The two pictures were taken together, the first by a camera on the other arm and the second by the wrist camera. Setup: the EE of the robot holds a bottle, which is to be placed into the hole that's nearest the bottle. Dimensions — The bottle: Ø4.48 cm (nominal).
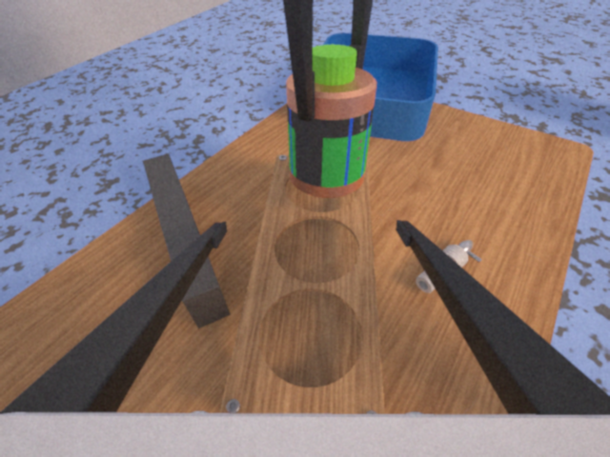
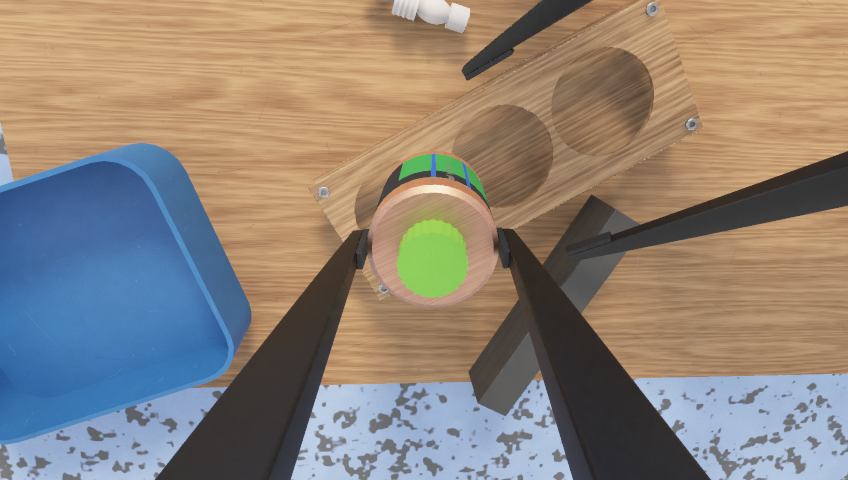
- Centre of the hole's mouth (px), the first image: (321, 186)
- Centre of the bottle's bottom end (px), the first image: (326, 178)
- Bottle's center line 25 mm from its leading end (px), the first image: (328, 140)
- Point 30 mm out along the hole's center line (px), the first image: (321, 149)
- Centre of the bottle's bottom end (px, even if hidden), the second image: (433, 199)
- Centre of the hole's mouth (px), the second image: (405, 210)
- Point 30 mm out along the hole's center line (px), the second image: (409, 229)
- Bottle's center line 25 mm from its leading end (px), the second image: (433, 218)
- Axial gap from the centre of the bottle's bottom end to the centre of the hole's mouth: 20.1 mm
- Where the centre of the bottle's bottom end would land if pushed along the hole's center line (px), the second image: (429, 189)
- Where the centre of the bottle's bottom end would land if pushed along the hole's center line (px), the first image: (325, 201)

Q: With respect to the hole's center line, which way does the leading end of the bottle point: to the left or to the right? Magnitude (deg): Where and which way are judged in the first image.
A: 1° left

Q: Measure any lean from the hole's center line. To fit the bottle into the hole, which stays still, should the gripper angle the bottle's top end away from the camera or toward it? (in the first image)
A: Angle the top end 7 degrees toward the camera.

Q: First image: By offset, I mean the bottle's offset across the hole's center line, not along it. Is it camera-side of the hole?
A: Yes.

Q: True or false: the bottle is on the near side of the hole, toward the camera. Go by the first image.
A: True
